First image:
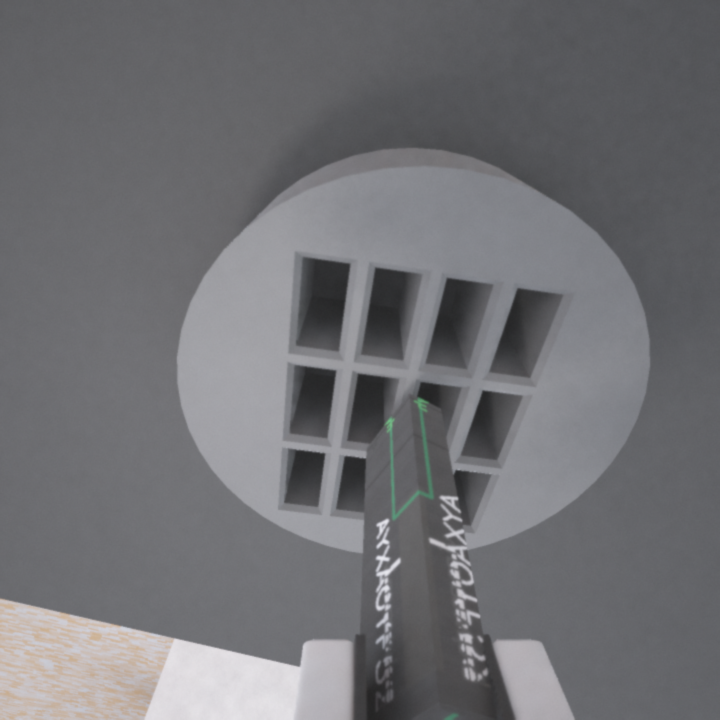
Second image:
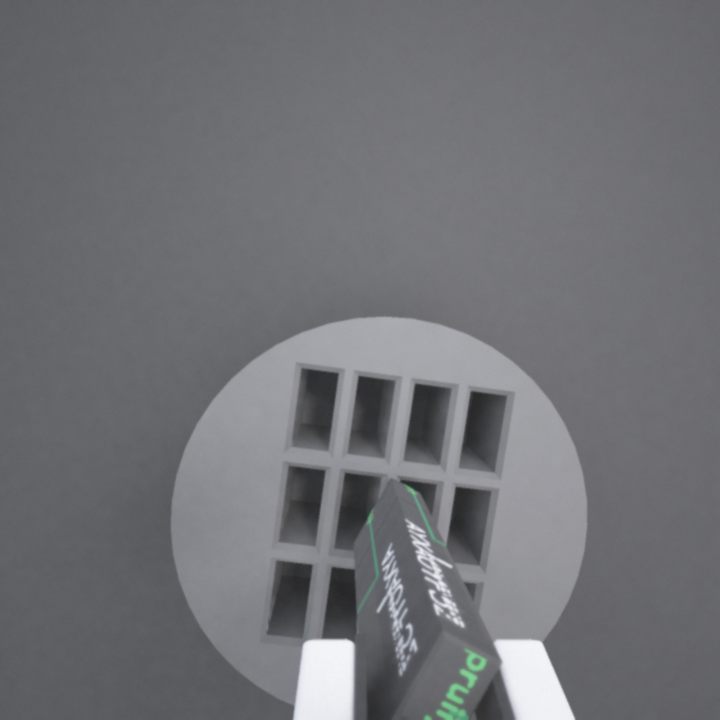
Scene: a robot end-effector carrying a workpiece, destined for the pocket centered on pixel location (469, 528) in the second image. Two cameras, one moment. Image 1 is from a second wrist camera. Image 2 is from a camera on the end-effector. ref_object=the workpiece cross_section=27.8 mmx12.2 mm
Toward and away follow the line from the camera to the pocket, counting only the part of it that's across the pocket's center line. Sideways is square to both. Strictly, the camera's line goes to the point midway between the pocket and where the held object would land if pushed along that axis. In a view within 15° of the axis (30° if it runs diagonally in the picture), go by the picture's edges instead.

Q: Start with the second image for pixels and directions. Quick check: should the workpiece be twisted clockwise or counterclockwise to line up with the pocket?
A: counterclockwise
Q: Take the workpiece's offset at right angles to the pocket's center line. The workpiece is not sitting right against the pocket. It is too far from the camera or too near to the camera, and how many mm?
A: Too near to the camera, by 17.7 mm.
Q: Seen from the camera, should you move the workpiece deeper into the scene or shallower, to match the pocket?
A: Deeper
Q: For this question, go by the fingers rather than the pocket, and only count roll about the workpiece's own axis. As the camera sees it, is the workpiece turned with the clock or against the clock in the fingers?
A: with
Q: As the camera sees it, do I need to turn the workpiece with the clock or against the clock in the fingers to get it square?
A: against
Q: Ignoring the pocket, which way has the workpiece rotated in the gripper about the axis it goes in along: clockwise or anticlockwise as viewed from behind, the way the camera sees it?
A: clockwise
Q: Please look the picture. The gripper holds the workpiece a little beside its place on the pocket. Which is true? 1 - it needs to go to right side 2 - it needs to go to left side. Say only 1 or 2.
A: 1
